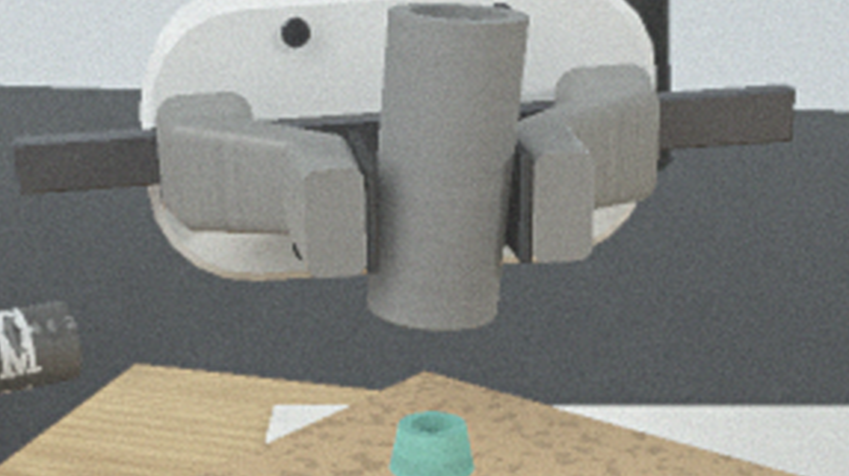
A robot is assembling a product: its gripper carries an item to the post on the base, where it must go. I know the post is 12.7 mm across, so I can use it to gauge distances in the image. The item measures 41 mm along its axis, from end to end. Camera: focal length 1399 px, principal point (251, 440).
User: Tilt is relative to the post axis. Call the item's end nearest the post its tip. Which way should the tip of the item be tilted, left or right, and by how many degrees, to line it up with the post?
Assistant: Right, 4 degrees
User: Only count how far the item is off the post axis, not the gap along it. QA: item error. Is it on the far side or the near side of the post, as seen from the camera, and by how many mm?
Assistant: Far side, 3 mm
